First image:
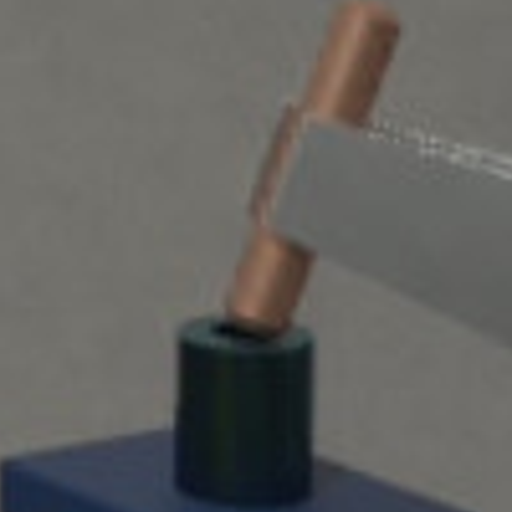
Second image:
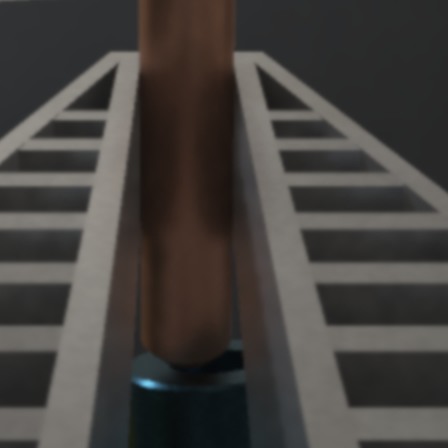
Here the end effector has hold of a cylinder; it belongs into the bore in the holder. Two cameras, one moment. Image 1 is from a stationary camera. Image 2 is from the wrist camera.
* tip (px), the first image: (251, 328)
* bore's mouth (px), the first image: (246, 331)
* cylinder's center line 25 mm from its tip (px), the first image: (311, 169)
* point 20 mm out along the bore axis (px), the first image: (248, 198)
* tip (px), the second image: (186, 350)
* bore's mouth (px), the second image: (215, 361)
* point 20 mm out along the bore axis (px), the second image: (203, 175)
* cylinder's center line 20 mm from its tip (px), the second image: (186, 182)
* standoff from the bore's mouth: 1.3 mm
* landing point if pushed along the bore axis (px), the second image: (187, 362)
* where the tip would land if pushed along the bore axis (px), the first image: (251, 337)
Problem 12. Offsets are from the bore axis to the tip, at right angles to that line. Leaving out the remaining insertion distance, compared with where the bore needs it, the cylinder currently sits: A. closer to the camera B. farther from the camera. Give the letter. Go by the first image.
A
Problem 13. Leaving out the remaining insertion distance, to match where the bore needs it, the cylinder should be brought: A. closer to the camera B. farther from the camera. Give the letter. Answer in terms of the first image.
B
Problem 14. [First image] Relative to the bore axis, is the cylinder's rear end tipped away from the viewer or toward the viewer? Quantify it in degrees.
9° away
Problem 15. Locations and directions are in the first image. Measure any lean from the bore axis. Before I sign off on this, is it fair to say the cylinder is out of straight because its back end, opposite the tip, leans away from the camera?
Yes
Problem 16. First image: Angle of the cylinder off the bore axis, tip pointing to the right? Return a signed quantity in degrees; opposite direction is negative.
-19
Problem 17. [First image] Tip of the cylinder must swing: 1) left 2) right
2
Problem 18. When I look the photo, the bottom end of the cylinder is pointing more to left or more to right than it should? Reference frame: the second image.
left
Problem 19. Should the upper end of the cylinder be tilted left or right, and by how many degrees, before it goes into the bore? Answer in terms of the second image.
Left, 3 degrees
